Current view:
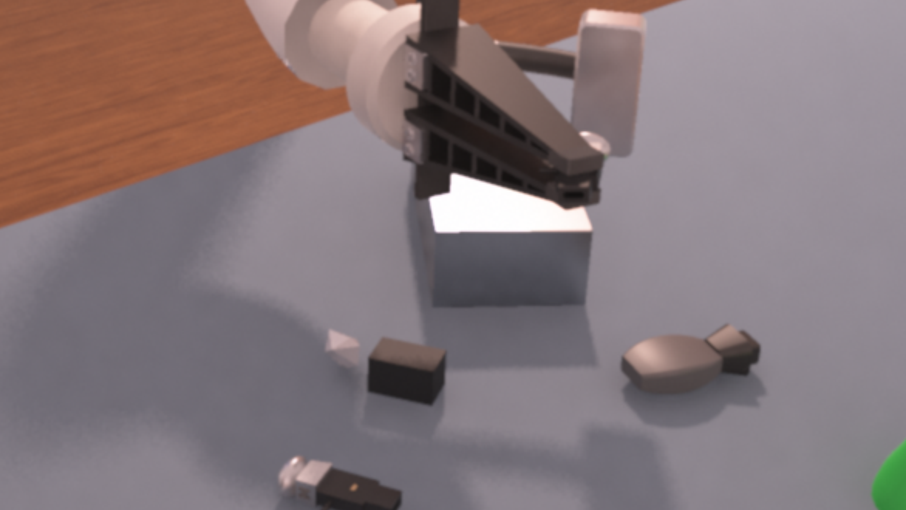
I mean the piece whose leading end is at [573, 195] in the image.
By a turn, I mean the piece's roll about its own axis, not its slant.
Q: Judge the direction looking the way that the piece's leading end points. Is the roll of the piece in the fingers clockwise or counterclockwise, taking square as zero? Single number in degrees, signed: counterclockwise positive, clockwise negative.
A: -7

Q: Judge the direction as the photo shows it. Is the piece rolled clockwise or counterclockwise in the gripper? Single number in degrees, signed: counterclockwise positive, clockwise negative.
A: +7
